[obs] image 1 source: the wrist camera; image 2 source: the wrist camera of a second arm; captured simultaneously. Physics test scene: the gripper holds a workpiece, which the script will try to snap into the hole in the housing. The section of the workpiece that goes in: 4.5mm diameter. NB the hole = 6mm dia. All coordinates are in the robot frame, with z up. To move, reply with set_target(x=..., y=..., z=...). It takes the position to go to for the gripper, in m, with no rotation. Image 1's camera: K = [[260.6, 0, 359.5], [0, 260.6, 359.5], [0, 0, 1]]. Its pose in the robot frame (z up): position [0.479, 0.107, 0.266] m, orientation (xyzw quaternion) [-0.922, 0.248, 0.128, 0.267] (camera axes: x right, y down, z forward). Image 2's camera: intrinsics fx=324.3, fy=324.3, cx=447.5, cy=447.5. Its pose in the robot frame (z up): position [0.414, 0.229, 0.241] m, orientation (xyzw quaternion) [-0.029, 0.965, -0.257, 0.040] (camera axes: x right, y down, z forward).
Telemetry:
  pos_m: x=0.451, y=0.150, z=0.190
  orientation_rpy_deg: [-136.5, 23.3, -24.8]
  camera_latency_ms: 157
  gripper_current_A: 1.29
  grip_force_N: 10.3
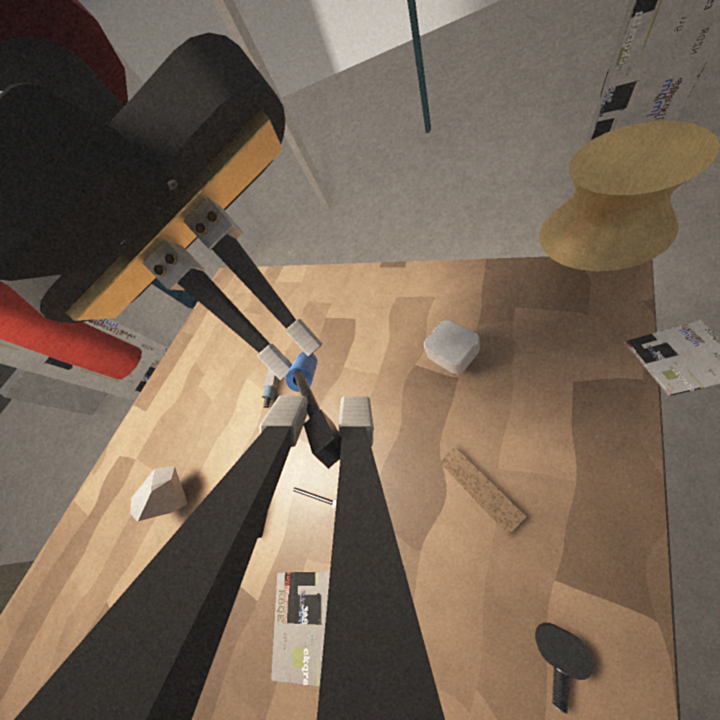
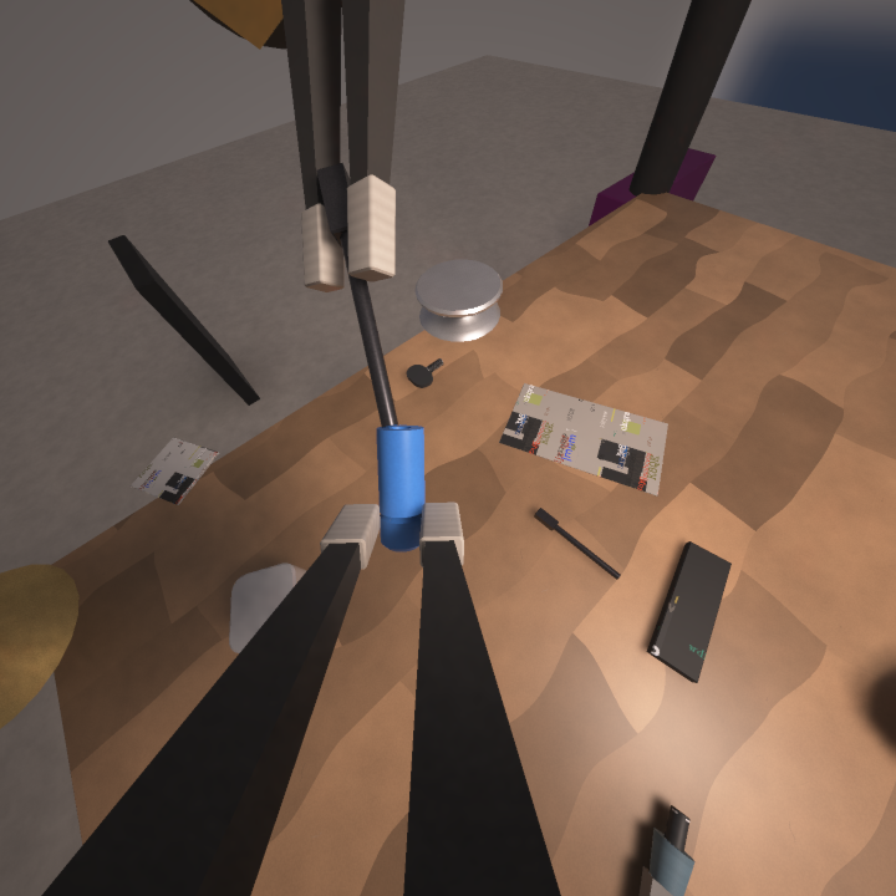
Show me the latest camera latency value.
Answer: 157 ms
